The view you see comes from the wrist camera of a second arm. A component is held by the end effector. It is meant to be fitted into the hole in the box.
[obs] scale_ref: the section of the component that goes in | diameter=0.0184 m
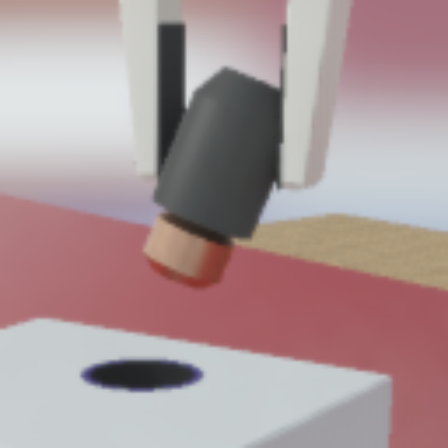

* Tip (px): (177, 277)
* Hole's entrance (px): (142, 374)
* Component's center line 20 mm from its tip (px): (212, 192)
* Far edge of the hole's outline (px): (142, 360)
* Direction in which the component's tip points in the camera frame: [-0.37, 0.87, 0.32]
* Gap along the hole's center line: 3.4 mm
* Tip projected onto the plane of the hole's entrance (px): (177, 292)
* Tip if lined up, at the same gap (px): (142, 355)
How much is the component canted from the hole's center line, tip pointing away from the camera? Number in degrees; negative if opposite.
-0.9
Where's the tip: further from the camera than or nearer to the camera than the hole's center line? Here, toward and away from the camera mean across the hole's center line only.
Further
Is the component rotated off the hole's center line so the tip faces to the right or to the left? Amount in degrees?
21.9° left
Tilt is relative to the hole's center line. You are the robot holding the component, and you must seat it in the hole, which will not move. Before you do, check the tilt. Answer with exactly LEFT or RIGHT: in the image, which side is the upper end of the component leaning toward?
RIGHT
